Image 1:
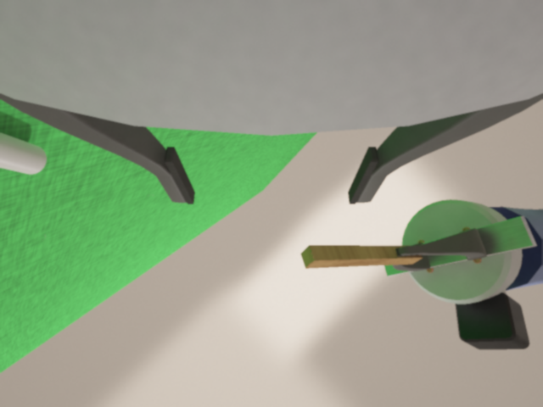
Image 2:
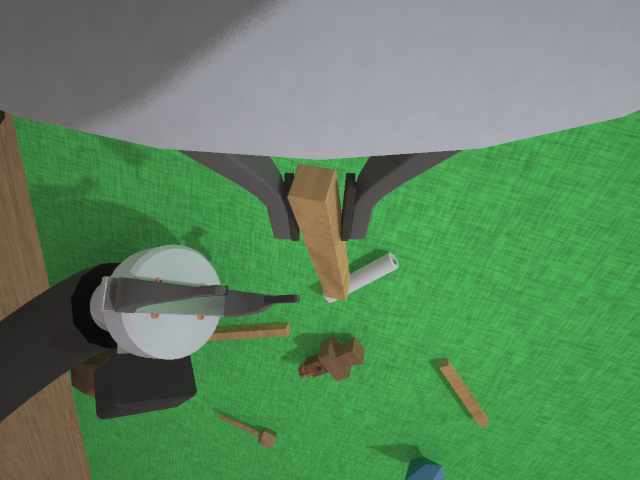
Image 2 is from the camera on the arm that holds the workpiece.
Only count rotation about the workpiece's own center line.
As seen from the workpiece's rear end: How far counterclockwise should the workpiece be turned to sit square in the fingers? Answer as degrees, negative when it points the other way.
15
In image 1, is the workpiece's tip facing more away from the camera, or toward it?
toward
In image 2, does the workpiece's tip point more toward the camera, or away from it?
away
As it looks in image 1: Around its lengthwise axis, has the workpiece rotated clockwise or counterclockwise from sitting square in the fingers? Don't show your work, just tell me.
counterclockwise
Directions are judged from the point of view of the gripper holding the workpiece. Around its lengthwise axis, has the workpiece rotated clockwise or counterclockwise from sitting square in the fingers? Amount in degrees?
clockwise, 15 degrees
